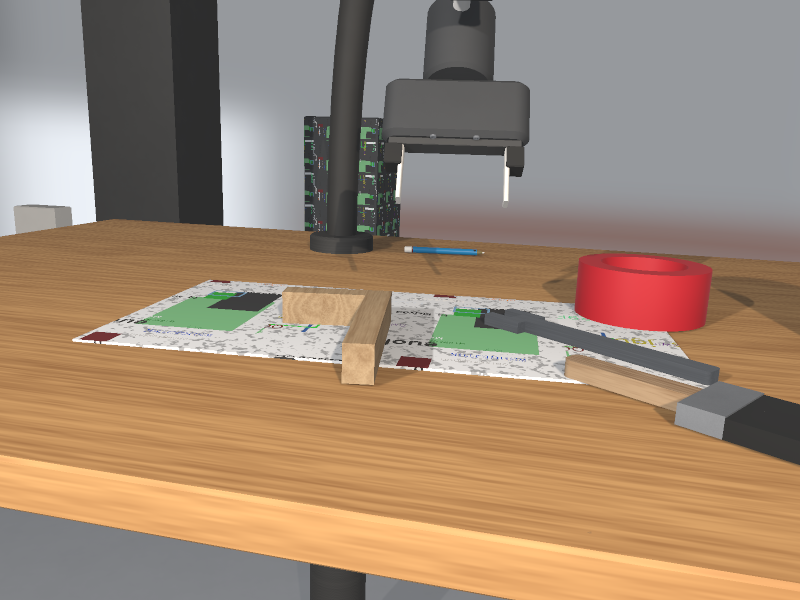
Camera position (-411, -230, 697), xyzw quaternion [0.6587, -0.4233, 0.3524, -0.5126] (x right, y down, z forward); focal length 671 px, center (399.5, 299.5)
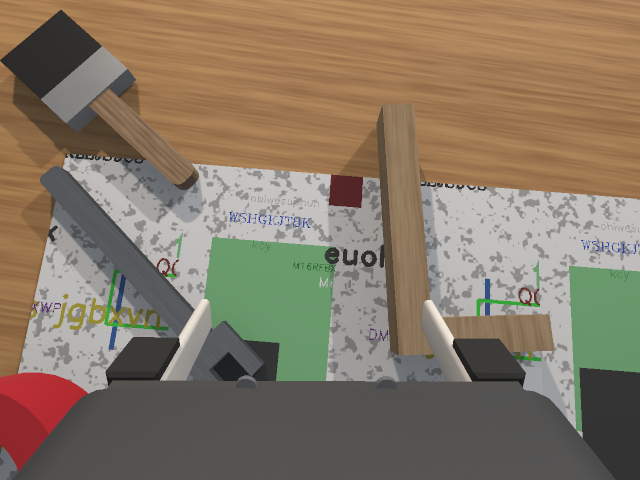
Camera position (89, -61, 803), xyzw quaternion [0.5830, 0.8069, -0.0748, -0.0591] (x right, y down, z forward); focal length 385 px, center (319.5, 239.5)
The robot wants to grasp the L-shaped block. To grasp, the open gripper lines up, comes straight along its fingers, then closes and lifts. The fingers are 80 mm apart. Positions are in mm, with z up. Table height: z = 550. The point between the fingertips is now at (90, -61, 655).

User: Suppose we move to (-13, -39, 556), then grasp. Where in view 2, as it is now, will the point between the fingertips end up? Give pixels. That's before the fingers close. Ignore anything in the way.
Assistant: (395, 177)

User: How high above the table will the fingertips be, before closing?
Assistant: 6 mm

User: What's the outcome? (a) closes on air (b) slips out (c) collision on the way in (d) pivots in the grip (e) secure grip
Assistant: e
